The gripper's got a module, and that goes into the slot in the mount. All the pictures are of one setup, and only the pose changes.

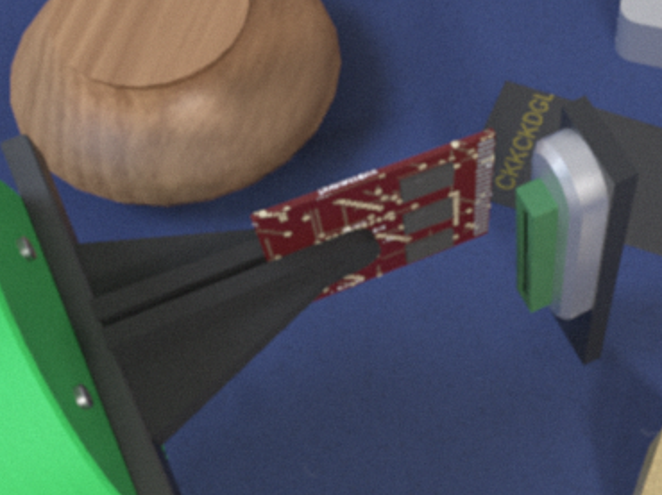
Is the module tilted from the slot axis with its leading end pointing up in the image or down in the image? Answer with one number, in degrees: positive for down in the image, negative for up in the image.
2.9
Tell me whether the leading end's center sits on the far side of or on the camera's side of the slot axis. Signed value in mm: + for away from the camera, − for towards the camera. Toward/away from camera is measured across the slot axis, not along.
-7
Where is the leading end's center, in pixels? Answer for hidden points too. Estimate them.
(490, 184)

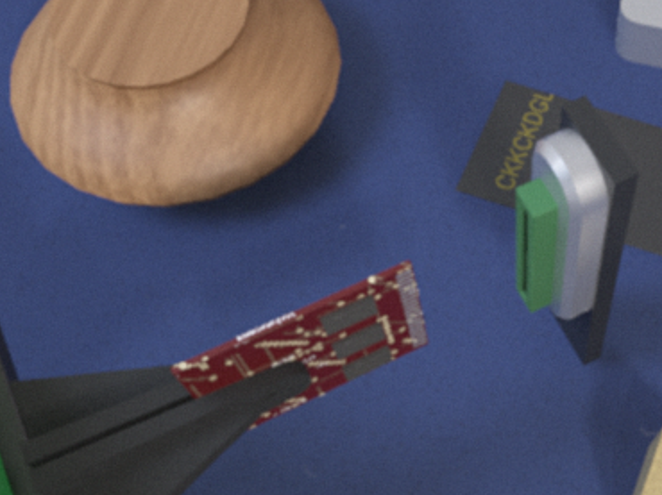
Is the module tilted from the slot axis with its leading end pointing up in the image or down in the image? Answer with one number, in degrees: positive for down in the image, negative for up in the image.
0.0
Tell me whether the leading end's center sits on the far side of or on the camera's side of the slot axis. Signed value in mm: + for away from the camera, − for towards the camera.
0
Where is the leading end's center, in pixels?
(420, 305)

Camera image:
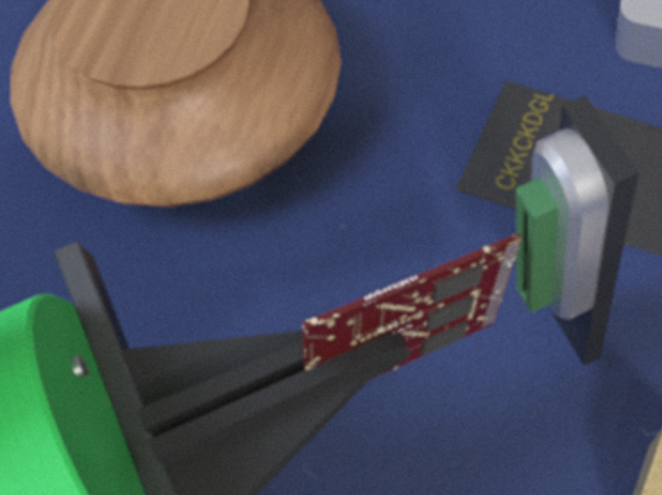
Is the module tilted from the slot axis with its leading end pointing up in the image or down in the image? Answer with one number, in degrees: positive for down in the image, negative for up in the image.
1.6
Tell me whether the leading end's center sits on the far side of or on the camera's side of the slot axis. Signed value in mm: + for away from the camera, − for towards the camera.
7
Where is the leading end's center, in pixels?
(505, 281)

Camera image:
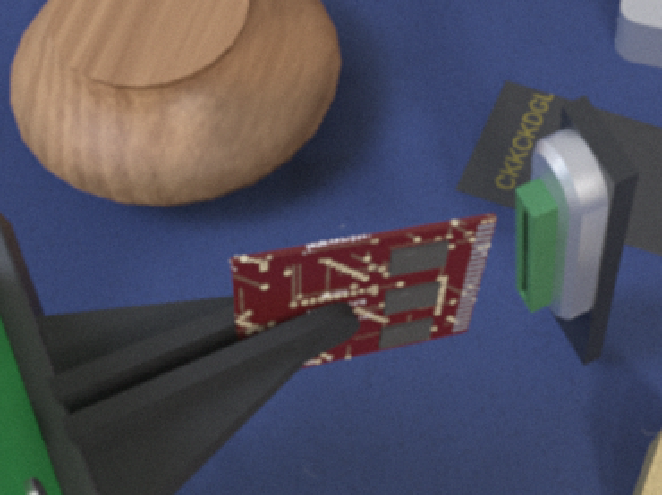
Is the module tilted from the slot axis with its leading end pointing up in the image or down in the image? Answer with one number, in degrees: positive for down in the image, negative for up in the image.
13.2
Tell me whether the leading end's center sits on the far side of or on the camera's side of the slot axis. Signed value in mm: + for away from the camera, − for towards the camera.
-14
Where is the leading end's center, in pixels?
(480, 277)

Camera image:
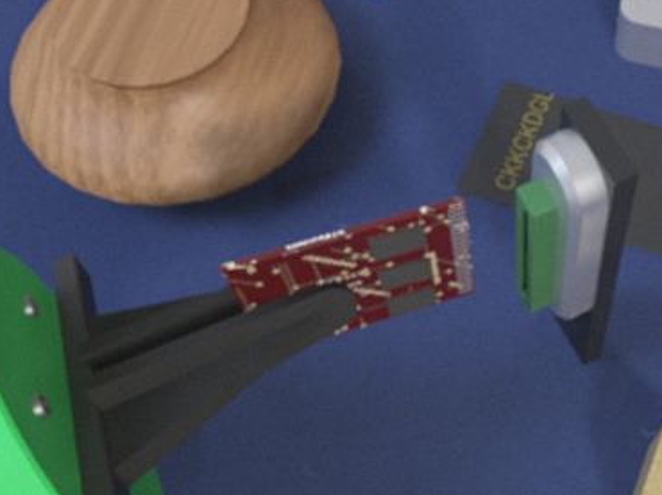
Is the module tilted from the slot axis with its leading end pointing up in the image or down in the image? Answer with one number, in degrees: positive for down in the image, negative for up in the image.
8.0
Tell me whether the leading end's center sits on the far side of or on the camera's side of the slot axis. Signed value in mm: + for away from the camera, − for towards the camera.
-1
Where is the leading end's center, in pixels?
(469, 247)

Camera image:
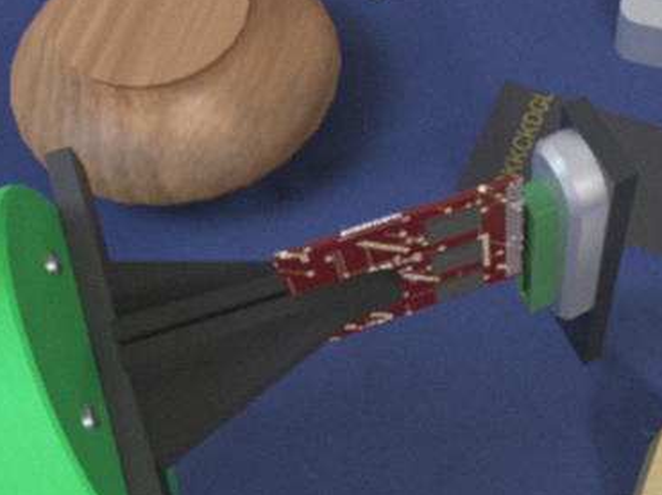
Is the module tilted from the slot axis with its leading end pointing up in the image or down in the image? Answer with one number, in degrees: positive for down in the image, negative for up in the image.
5.6
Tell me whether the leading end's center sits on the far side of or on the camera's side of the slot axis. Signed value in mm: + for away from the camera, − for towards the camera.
-14
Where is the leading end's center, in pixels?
(521, 227)

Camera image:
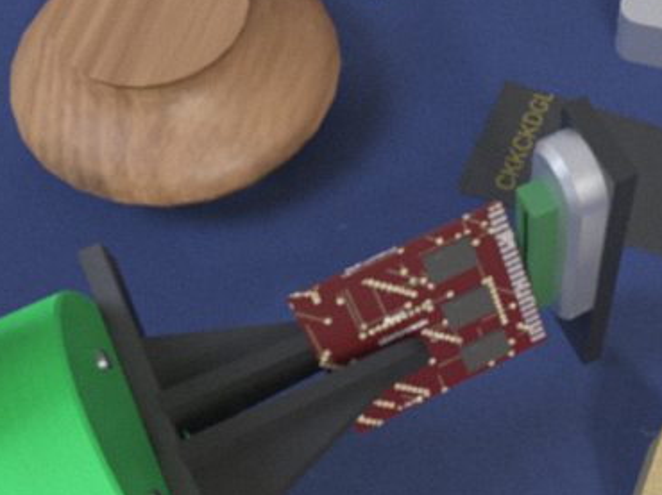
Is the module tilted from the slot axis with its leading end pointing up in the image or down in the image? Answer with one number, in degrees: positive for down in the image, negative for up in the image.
-0.5
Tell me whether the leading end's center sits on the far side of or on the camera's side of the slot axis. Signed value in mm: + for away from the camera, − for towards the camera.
3
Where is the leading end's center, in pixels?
(525, 273)

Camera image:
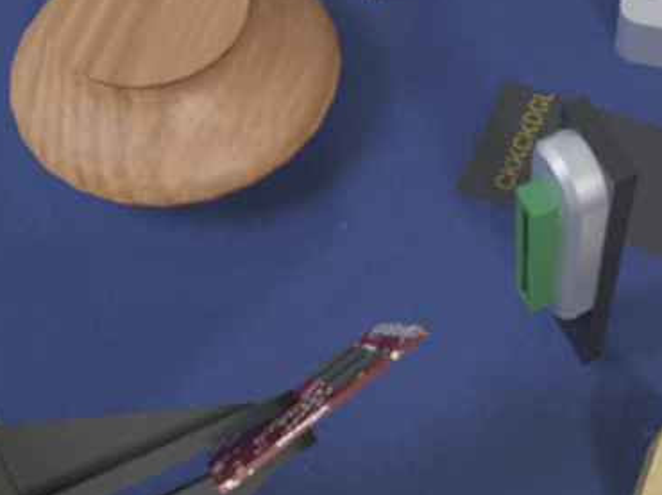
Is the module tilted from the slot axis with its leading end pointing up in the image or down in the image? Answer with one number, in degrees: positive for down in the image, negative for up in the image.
-12.2
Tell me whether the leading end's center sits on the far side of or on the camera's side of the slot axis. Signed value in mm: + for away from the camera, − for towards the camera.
2
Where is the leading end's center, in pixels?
(403, 327)
